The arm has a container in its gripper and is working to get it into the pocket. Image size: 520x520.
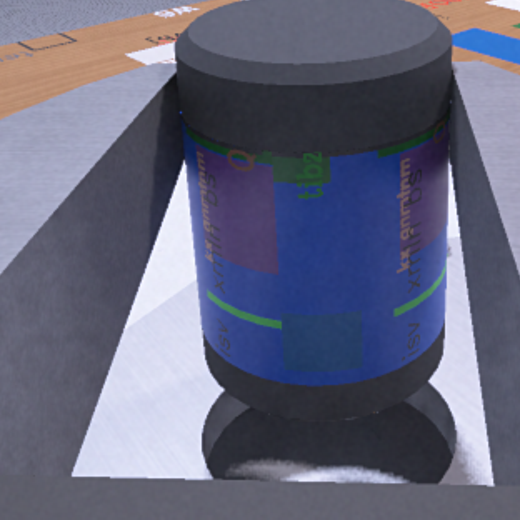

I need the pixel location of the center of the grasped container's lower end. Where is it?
(324, 348)
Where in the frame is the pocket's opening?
(328, 427)
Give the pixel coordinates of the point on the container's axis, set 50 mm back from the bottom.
(313, 52)
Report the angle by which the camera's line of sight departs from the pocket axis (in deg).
48.8°
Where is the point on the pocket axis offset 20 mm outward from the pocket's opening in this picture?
(325, 323)
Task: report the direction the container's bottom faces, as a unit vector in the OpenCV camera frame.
[0.03, 0.92, 0.38]
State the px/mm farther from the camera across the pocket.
4.3
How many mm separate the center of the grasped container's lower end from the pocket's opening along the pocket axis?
11.8 mm
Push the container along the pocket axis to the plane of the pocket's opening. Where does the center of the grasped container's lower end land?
(326, 406)
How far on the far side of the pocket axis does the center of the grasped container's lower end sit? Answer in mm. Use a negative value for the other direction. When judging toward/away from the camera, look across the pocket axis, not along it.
+5.0
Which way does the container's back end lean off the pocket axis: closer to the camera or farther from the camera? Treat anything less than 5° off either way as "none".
none
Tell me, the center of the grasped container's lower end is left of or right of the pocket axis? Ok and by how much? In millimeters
Left, 0.3 mm
